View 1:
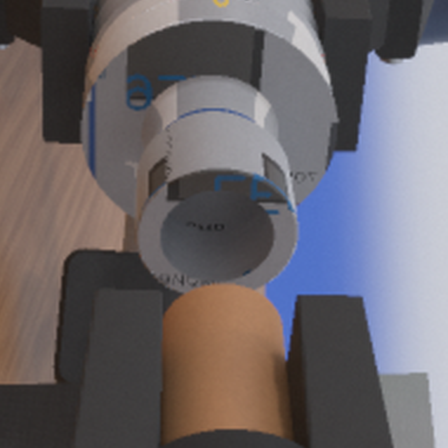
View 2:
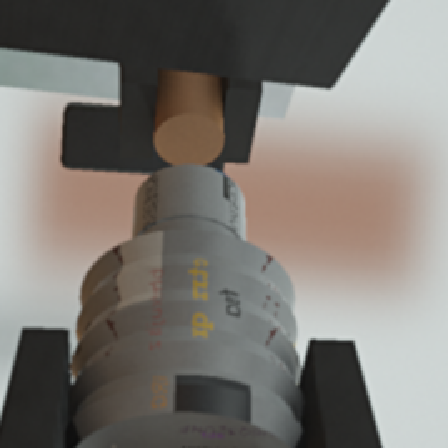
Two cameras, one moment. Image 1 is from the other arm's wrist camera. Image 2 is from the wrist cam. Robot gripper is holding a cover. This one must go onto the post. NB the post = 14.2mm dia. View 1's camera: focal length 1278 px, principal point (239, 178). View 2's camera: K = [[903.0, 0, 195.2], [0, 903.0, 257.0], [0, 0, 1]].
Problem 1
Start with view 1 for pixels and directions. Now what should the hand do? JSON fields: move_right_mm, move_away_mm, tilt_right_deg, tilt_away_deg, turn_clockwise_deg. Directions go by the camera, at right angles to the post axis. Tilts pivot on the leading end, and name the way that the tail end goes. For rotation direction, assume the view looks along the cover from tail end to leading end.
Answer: {"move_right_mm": 0.1, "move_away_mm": 0.0, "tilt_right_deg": 1, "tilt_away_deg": 1, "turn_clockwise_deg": 0}
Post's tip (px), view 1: (221, 331)
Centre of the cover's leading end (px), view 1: (217, 237)
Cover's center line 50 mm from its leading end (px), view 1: (204, 49)
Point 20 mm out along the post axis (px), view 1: (217, 230)
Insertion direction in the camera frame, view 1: [0.04, 0.56, -0.83]
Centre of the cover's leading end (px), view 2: (189, 204)
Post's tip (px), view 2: (189, 141)
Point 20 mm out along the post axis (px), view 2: (189, 209)
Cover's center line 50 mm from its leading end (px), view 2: (184, 433)
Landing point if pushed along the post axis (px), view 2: (188, 141)
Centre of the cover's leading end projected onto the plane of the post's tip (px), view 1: (220, 331)
